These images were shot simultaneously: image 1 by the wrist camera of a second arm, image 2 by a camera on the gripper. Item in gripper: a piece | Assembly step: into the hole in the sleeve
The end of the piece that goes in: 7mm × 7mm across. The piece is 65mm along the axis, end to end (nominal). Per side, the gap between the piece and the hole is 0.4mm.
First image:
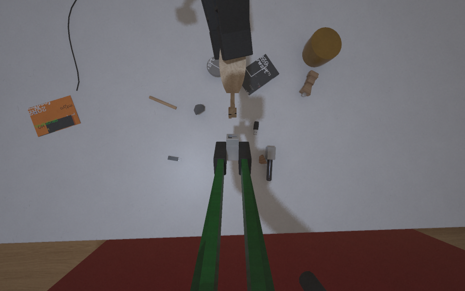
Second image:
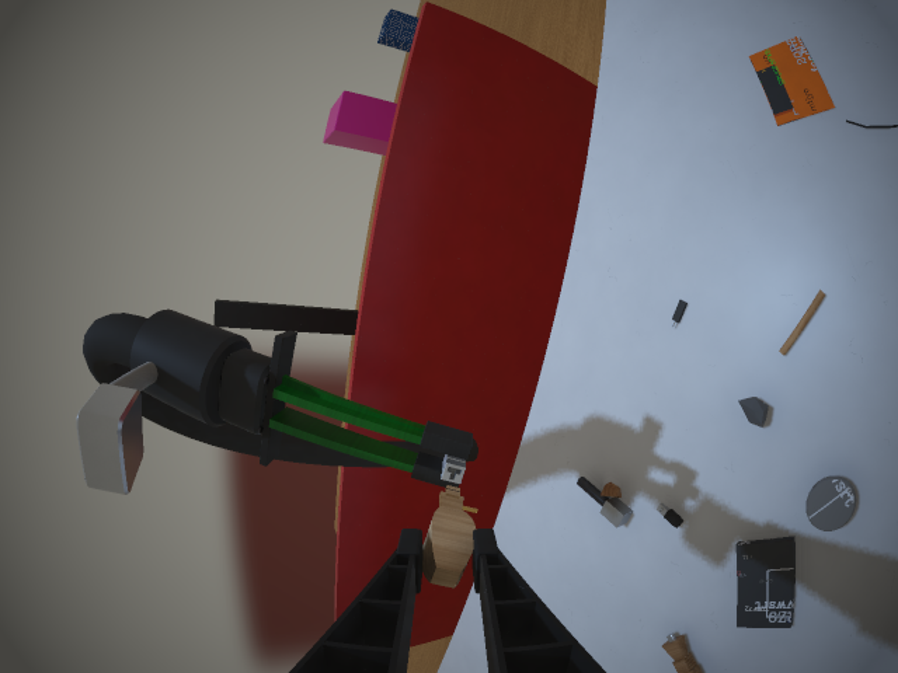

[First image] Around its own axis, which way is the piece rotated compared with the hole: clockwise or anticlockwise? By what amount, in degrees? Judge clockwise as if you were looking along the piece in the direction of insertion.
Can't tell exactly from this view: somewhere between 23 deg clockwise and 8 deg anticlockwise. I'd look again from closer, or from another side.

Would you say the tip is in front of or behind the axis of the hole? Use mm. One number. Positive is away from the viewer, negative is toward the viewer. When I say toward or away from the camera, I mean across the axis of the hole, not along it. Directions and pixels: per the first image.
-0.1

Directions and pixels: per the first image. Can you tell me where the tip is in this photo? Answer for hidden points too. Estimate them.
[232, 117]

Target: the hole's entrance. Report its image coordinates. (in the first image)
[232, 136]

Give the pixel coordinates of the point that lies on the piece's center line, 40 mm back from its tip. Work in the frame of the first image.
[232, 67]

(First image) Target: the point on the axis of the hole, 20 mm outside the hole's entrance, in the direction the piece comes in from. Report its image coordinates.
[232, 115]

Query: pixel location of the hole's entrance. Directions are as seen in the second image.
[453, 474]

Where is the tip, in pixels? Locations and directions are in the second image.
[451, 491]

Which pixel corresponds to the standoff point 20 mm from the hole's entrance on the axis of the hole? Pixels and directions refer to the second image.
[452, 492]

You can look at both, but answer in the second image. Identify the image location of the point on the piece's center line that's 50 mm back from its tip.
[447, 553]

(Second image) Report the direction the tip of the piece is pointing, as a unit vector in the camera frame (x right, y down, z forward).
[0.05, -0.16, 0.99]

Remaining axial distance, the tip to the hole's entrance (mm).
18.8 mm

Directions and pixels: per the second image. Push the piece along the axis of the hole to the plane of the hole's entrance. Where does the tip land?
[453, 474]

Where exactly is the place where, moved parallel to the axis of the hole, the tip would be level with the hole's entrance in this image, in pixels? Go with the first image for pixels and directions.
[232, 136]
